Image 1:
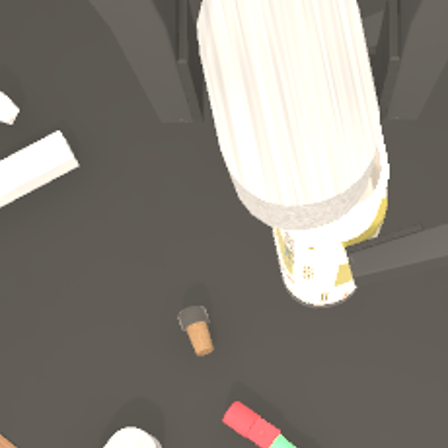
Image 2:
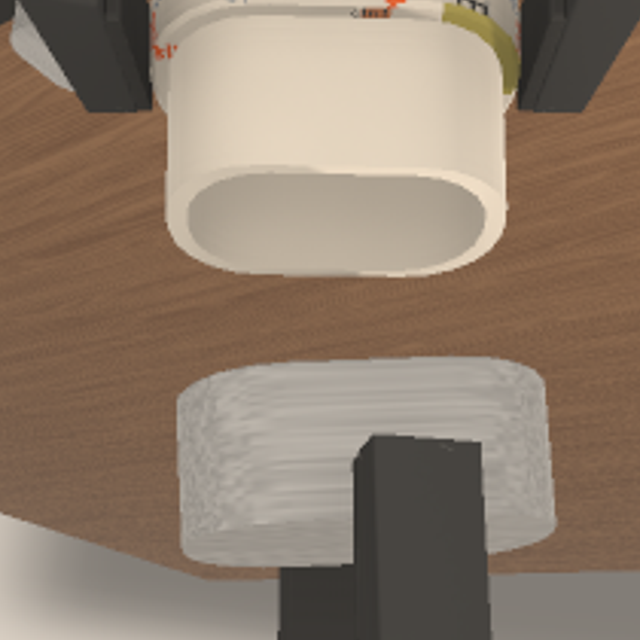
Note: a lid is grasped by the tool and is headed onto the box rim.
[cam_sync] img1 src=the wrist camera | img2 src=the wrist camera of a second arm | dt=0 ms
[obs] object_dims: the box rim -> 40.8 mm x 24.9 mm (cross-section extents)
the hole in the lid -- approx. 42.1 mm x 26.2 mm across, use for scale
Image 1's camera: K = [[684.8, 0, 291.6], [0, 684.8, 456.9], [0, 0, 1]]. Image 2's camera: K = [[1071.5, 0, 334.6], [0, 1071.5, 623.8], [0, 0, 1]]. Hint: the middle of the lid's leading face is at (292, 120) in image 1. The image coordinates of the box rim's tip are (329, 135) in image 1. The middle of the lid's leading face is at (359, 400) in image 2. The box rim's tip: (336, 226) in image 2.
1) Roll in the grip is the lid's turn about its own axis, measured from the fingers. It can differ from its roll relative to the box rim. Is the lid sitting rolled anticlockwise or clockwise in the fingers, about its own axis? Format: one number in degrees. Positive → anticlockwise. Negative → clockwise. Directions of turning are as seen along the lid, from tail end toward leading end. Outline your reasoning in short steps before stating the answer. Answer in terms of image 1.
Across its leading end, its midline runs from (222, 136) to (362, 103)
Square in the fingers, that would run from (221, 122) to (363, 118)
So it's rolled about 11° anticlockwise
Answer: +11
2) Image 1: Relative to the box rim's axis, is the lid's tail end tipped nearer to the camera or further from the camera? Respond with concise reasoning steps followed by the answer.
If it were straight, the lid would be seen about 26° from end-on
It's seen about 22° from end-on
Its tail end leans 26 - 22 = 4° nearer to the camera, so its leading end points further from the camera
Answer: Nearer
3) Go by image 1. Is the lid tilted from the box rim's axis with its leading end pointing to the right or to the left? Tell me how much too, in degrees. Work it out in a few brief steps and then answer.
Leading end at (292, 120)
10 mm back along its center line: (290, 98)
If it were straight, that would be at (292, 95)
The difference has a component of 1.6 px to the left
At about 5.05 px/mm, that's 1.6 / 5.05 = 0.3 mm
Its tail end leans asin(0.3 / 10) = 2° that way, so its leading end points to the right
Answer: 2° right
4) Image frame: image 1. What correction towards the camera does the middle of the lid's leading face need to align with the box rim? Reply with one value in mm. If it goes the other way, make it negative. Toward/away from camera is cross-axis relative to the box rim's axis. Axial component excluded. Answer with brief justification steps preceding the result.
Image 1: leading end at (292, 120), box rim at (329, 135)
Image 2: leading end at (359, 400), box rim at (336, 226)
Let g be the gap along the axis, d the offset away from image 1's camera, and s the offset to the right in image 1
s ≈ -8.4 mm
In image 1 it looks 2.1 mm out along the axis: 0.42 g + 0.91 d + 0.05 s = 2.1
In image 2 it looks 20.9 mm out along the axis: 0.87 g - 0.16 d - 0.47 s = 20.9
Solving: g = 18.4 mm, d = -5.7 mm
Answer: -5.7
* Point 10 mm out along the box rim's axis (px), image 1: (331, 114)
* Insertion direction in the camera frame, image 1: [0.00, -0.01, 1.00]
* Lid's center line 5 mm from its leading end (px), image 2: (361, 439)
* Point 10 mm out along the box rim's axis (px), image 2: (337, 303)
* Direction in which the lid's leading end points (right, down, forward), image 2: [-0.06, -0.99, 0.11]
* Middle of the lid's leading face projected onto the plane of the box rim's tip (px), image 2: (358, 265)
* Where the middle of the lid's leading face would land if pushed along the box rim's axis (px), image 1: (292, 157)
